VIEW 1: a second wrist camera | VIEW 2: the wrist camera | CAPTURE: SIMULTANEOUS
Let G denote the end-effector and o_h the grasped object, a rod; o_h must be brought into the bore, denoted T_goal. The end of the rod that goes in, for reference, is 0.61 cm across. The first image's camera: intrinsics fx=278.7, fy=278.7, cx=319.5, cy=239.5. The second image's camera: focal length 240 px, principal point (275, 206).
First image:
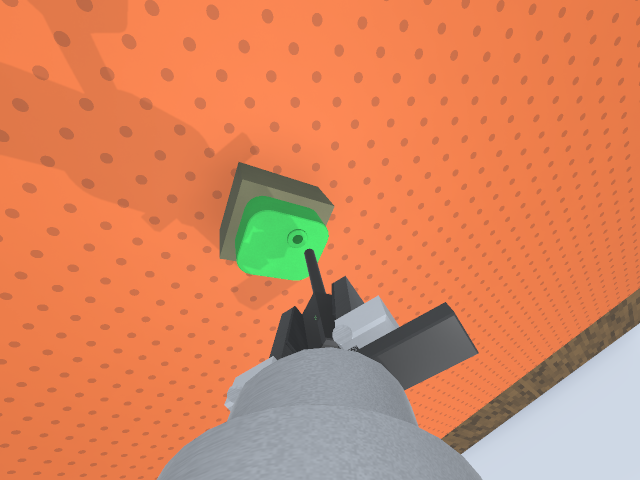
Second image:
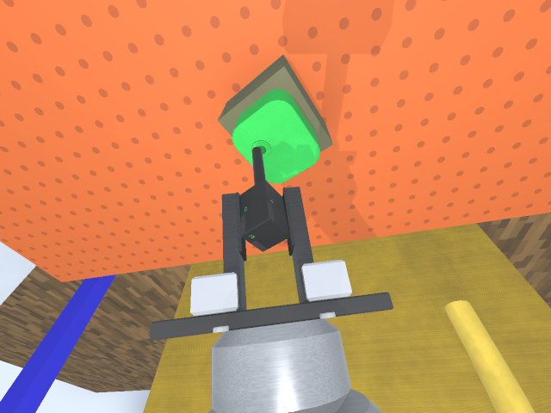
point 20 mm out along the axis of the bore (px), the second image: (259, 166)
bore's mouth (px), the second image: (261, 150)
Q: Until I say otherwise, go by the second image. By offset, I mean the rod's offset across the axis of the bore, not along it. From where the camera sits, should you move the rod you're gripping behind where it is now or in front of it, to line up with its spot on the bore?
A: Behind
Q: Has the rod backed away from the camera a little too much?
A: No
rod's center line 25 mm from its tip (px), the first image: (316, 280)
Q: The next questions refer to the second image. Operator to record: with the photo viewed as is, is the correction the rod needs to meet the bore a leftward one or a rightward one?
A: Rightward
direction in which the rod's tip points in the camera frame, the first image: [-0.18, -0.54, 0.82]
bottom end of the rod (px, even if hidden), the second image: (256, 150)
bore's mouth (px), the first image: (297, 239)
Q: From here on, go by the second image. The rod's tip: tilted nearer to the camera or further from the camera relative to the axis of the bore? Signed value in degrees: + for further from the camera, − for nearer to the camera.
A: -1
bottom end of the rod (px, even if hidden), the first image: (309, 252)
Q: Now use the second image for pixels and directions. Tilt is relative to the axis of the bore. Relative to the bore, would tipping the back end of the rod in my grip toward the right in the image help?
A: No
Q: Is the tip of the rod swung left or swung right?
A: It's swung left.
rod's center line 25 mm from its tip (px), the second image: (259, 174)
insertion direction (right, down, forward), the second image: [0.01, -0.66, 0.75]
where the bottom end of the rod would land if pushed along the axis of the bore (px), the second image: (258, 142)
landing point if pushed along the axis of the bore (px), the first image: (304, 243)
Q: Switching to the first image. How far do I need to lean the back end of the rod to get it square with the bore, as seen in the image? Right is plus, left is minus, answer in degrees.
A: 7°
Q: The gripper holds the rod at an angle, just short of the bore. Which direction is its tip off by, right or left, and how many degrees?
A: Right, 7 degrees
